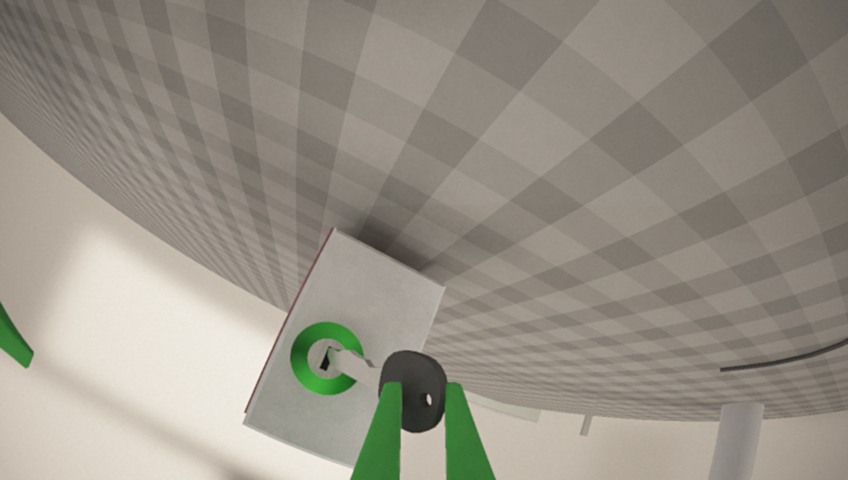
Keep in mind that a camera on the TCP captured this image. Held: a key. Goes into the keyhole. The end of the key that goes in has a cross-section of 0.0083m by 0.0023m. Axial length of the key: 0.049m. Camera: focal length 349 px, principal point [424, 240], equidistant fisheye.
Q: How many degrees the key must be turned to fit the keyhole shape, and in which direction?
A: 20° clockwise
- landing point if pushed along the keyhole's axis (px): [329, 351]
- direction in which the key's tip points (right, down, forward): [-0.74, -0.05, 0.67]
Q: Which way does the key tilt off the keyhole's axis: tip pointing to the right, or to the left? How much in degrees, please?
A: left, 27°
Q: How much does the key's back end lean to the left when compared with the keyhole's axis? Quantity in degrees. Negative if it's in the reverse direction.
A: -27
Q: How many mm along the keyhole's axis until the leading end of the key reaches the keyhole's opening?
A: Unclear when looking along the axis: probably 0 to 6 mm. A side view would settle it.
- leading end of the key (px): [330, 351]
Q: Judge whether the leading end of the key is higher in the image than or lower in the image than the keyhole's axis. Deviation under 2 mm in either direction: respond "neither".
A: higher
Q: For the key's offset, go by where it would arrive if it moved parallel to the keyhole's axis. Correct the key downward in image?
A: Yes
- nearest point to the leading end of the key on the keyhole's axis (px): [328, 359]
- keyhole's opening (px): [327, 358]
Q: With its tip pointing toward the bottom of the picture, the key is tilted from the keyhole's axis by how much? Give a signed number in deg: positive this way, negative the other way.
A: -15
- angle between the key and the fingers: 58°
